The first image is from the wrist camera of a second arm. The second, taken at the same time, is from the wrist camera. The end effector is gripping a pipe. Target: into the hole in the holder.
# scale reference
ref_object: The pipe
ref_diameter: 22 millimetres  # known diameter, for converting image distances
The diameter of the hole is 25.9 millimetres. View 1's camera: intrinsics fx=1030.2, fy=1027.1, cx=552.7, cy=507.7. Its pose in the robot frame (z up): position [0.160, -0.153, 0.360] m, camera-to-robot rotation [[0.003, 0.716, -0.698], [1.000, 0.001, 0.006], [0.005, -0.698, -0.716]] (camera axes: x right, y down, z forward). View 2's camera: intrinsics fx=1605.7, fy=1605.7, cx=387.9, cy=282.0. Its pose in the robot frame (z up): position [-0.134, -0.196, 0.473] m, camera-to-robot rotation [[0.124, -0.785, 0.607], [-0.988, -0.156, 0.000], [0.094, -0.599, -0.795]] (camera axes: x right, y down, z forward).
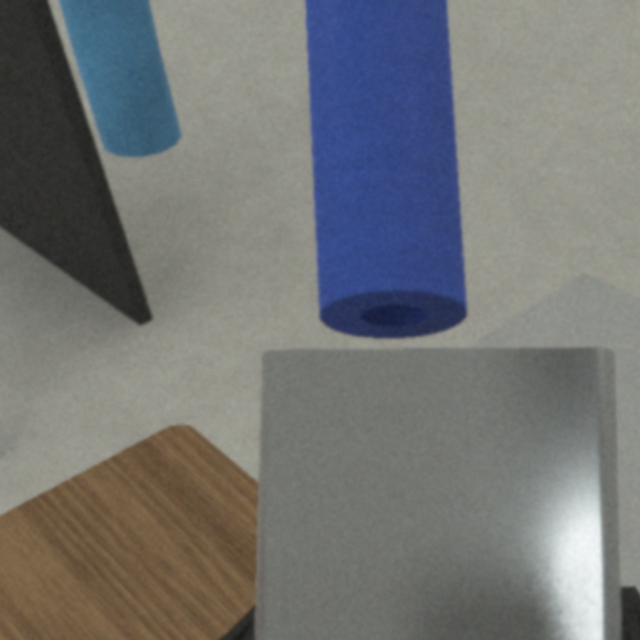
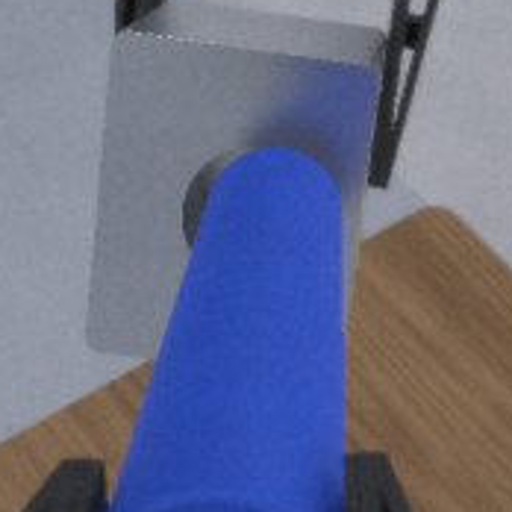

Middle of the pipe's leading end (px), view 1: (394, 316)
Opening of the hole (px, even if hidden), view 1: (422, 403)
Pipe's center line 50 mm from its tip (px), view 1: (377, 10)
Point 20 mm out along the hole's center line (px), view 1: (422, 278)
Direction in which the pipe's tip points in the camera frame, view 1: [0.07, 0.99, -0.14]
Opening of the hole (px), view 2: (257, 220)
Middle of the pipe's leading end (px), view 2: (274, 213)
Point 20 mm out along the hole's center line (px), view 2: (243, 250)
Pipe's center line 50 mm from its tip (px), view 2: (260, 306)
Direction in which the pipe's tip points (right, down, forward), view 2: [-0.03, -0.29, 0.96]
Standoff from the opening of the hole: 12 mm
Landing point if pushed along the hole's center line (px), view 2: (281, 196)
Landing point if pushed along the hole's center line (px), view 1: (393, 396)
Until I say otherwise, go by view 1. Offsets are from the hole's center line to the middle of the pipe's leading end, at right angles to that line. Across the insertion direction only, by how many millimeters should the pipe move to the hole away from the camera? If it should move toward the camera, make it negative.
+4 mm
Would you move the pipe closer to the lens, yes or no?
No
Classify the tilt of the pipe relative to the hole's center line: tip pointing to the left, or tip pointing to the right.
Right
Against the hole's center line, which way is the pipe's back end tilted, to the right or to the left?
Left
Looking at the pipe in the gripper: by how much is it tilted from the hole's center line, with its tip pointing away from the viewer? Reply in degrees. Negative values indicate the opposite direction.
-1
